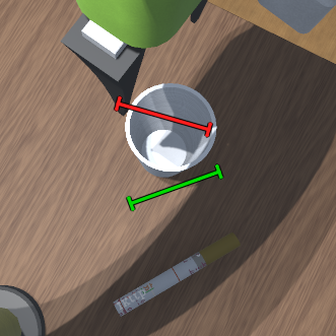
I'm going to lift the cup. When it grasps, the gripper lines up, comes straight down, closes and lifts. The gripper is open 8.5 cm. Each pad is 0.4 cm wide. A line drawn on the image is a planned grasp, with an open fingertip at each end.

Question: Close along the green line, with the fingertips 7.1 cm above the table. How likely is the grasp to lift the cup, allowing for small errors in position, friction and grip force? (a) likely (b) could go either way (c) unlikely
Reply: c
